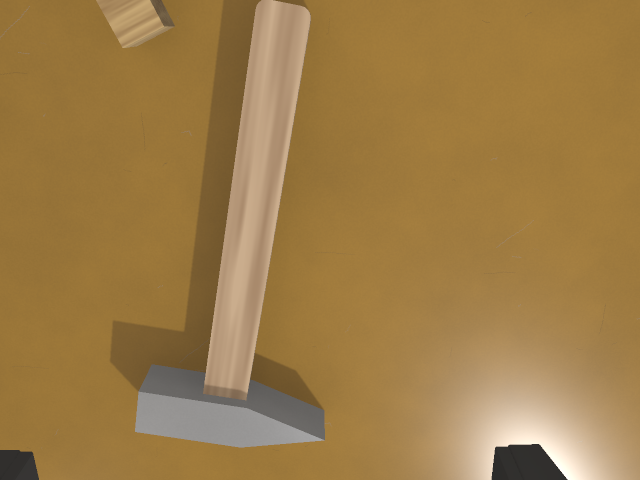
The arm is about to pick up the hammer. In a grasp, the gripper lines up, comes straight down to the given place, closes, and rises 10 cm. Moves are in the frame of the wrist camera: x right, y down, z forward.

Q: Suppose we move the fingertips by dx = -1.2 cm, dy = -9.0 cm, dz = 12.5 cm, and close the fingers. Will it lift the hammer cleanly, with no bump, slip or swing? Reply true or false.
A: false

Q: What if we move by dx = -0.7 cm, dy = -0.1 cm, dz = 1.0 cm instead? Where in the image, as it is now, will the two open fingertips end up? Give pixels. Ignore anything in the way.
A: (26, 453) and (437, 448)

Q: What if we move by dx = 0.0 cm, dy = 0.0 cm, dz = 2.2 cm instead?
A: (91, 434) and (460, 430)

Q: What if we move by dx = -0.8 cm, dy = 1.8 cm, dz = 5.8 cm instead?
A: (114, 455) and (399, 452)

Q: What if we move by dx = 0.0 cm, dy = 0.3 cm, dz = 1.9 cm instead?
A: (84, 453) and (464, 449)

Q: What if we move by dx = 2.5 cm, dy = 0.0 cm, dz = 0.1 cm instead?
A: (185, 476) and (633, 471)
